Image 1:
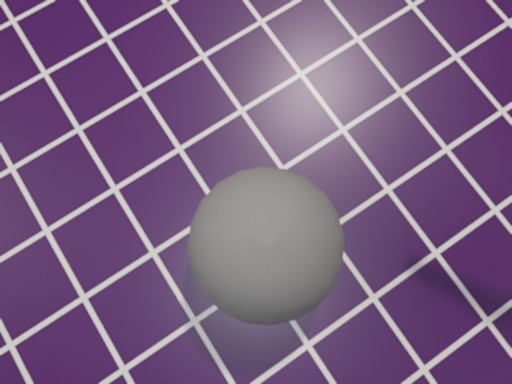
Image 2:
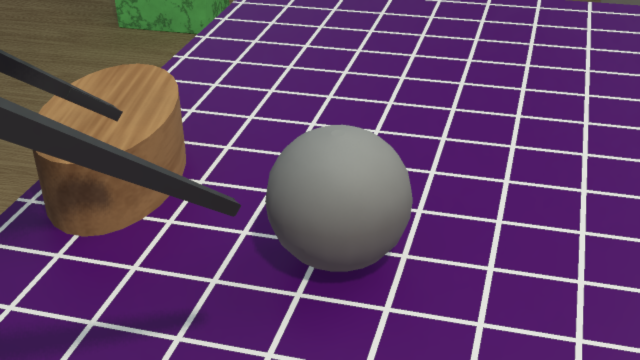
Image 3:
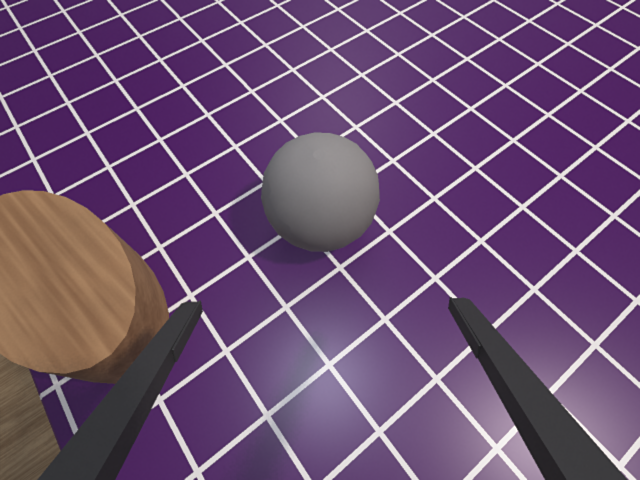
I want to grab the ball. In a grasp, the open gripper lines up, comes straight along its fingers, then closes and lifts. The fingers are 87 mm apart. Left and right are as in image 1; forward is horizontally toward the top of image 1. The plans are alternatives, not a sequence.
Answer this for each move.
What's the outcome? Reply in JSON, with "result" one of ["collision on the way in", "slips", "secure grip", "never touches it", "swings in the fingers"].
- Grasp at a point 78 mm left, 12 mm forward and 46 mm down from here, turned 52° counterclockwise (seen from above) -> {"result": "secure grip"}
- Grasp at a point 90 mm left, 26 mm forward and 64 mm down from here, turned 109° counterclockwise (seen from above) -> {"result": "slips"}
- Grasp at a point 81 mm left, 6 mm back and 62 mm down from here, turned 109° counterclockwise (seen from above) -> {"result": "secure grip"}
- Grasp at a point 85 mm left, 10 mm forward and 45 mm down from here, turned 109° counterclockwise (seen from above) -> {"result": "secure grip"}
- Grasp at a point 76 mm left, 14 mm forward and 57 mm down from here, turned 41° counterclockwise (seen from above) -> {"result": "secure grip"}
